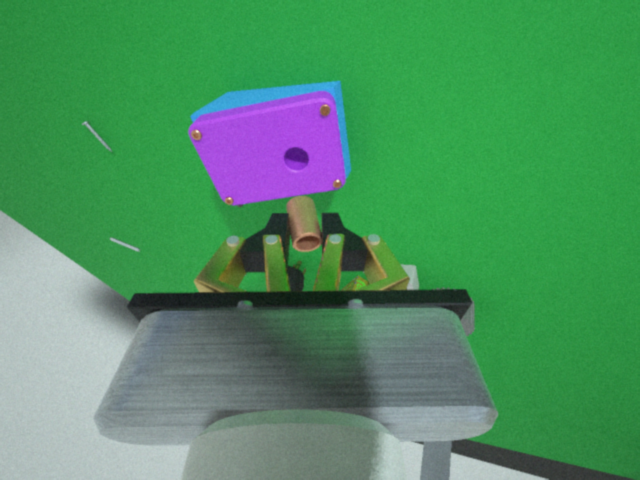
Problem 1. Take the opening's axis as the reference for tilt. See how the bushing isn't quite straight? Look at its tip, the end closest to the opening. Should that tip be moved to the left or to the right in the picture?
Right

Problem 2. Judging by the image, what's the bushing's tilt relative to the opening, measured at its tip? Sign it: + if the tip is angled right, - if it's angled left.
-13°

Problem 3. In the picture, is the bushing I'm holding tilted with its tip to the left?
Yes

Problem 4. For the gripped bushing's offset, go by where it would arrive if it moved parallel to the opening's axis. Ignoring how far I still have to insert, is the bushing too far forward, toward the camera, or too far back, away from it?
It's too far back.

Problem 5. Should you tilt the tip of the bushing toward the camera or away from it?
away

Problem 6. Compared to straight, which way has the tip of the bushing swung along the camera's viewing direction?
Toward the camera

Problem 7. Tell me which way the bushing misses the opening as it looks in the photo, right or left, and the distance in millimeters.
Right, 5.0 millimeters

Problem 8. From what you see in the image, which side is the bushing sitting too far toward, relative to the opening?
The right

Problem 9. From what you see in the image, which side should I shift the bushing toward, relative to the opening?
The left
